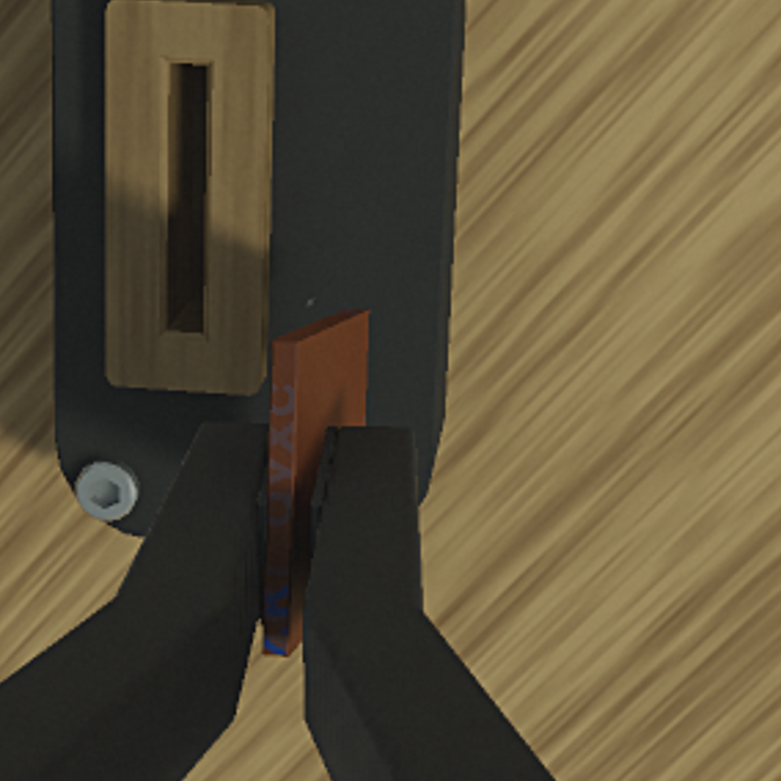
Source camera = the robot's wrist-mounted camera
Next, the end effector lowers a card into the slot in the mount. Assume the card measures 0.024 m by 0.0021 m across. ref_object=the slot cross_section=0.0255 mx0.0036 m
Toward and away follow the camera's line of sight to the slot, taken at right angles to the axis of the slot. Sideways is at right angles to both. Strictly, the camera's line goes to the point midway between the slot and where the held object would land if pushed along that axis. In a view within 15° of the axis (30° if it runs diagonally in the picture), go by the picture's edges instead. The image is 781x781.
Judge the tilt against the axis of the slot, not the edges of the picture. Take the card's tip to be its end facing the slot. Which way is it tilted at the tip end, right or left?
right
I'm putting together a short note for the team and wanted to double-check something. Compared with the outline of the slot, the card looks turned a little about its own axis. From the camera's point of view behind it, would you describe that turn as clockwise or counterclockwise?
Counterclockwise
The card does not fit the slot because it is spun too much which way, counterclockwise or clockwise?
counterclockwise
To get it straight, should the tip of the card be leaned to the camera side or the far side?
Lean it 8° to the camera side.
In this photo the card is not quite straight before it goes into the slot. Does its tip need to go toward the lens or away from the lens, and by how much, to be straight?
Toward the lens, 8°
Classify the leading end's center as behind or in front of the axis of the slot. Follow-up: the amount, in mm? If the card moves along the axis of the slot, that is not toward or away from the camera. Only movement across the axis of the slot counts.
Behind, 8.6 mm
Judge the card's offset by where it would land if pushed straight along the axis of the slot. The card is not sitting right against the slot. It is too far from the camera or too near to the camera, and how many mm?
Too far from the camera, by 8.6 mm.
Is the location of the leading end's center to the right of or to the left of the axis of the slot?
Right
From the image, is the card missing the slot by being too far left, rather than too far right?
No
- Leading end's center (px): (353, 441)
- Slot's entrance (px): (185, 202)
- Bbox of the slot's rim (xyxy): [164, 63, 206, 335]
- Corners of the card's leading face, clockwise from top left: (346, 308), (369, 309), (360, 573), (337, 571)
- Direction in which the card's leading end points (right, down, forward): [0.15, -0.11, 0.98]
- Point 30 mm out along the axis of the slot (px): (111, 282)
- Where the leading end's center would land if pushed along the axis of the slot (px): (365, 408)
